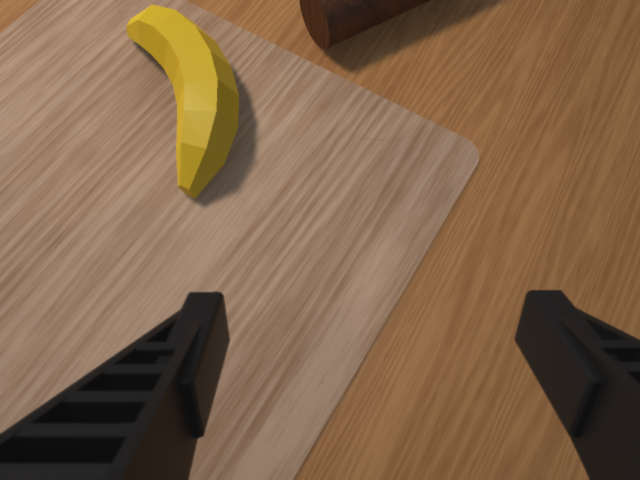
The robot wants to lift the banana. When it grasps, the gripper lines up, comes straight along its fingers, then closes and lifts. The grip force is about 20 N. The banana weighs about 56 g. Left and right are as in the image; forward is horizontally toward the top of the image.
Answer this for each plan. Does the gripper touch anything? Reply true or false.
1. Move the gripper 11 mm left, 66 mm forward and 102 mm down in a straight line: true
